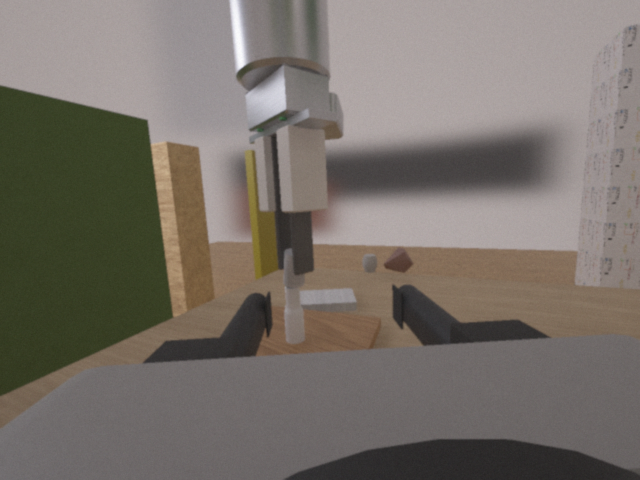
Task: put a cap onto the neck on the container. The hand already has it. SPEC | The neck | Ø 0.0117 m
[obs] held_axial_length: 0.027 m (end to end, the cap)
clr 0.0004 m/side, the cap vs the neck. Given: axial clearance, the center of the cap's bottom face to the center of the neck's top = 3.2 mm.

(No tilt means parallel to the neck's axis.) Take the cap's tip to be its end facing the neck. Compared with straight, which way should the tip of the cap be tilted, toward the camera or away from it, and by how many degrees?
Toward the camera, 10.7°
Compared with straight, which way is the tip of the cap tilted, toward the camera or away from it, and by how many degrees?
Away from the camera, 10.7°
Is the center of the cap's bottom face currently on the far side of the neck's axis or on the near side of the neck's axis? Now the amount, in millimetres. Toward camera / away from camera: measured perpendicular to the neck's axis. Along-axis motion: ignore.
Unclear from this view: somewhere between 5.0 mm to the near side and 7.0 mm to the far side. I'd look again from closer, or from another side.
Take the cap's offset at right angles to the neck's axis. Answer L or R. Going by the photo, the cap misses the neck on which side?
R
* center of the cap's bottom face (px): (294, 283)
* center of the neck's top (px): (292, 286)
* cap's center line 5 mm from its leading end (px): (294, 277)
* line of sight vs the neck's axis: 72.7°
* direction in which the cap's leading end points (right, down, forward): [-0.07, 0.95, 0.32]
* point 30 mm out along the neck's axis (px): (289, 249)
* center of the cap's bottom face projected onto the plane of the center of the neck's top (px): (294, 287)
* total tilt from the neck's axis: 12.0°
